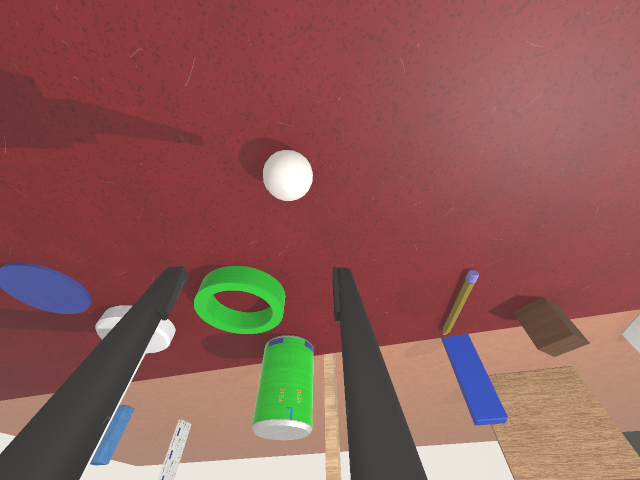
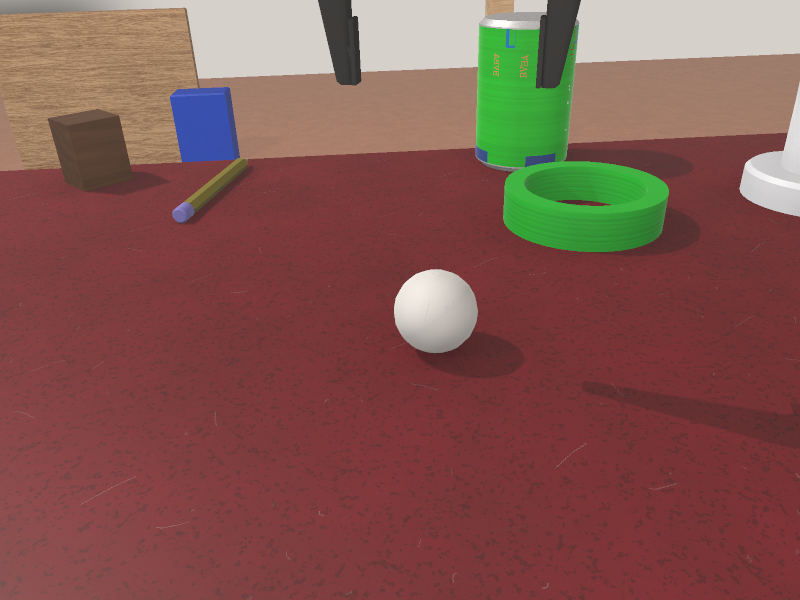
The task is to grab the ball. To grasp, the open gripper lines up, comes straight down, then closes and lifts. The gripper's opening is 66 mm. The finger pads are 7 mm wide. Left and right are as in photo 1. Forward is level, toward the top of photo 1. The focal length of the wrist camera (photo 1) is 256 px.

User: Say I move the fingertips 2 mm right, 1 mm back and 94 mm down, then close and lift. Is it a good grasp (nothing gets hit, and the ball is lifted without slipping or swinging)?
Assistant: Yes

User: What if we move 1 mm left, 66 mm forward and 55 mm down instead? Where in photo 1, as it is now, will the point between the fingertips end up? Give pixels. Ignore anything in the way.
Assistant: (256, 81)

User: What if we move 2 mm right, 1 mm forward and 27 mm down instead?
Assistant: (272, 232)

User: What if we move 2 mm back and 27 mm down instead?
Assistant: (269, 237)

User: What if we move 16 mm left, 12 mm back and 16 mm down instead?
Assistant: (238, 265)

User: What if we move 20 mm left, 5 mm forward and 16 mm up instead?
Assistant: (201, 293)

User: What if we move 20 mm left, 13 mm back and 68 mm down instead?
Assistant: (251, 211)

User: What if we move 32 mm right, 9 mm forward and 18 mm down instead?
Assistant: (329, 231)

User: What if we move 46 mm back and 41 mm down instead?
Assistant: (280, 273)
